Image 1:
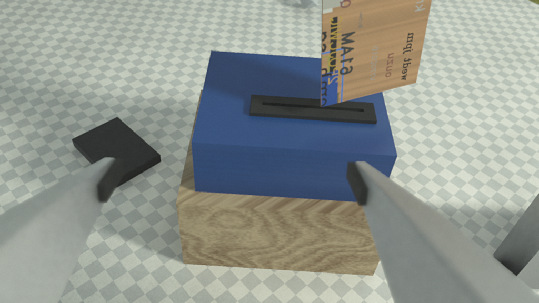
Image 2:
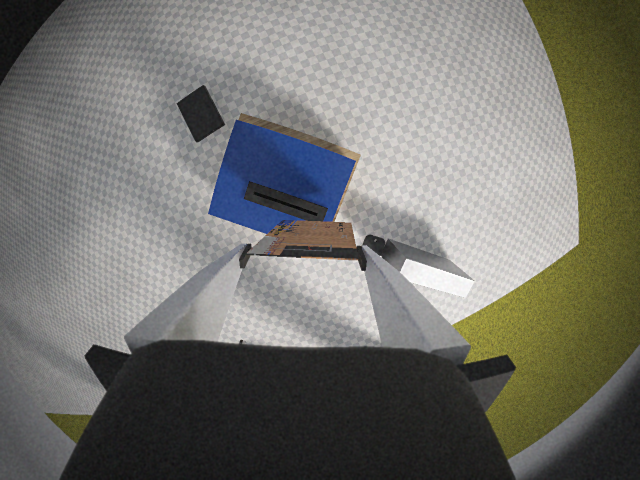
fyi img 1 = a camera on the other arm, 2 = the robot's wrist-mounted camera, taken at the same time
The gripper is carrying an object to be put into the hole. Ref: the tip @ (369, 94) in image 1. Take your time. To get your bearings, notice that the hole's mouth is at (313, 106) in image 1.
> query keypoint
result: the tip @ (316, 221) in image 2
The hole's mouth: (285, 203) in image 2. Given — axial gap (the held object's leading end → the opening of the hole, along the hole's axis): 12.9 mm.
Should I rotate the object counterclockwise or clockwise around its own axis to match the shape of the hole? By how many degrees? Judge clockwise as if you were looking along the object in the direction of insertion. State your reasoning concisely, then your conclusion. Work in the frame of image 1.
Across its tip, its midline runs from (323, 106) to (413, 83)
Matched to the hole, that would run from (319, 96) to (419, 92)
So it's rolled about 19° counterclockwise
Answer: clockwise, 19°
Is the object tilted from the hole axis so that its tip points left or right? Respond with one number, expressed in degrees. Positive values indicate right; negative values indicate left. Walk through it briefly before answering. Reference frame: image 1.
Tip at (369, 94)
50 mm back along its center line: (378, 5)
If it were straight, that would be at (393, 5)
The difference has a component of 14.9 px left
At about 2.28 px/mm, that's 14.9 / 2.28 = 6.5 mm
Its back end leans asin(6.5 / 50) = 7° that way, so its tip points right
Answer: 7
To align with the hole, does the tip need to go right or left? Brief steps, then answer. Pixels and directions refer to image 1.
Tip at (369, 94), hole at (313, 106)
Gap along the axis ≈ 12.9 mm
Pushed straight in, it lands at (363, 113)
Its miss has a component of 51.0 px right
Scale that way ≈ 1.85 px/mm
Offset = 51.0 / 1.85 = 27.6 mm
Answer: left
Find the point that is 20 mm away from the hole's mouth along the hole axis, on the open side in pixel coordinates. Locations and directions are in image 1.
(318, 76)
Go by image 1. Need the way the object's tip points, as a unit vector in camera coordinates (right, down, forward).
[0.08, 0.71, 0.70]
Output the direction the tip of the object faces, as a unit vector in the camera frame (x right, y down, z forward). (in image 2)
[0.07, -0.26, 0.96]
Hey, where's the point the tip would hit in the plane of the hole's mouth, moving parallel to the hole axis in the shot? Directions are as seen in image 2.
(316, 217)
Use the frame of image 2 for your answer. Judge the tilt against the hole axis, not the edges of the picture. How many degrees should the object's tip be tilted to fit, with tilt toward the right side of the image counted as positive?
-7°
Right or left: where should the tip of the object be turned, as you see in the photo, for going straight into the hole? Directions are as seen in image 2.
left
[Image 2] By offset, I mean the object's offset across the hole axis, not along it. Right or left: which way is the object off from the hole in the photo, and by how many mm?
Right, 24.9 mm
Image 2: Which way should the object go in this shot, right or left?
It should go left.
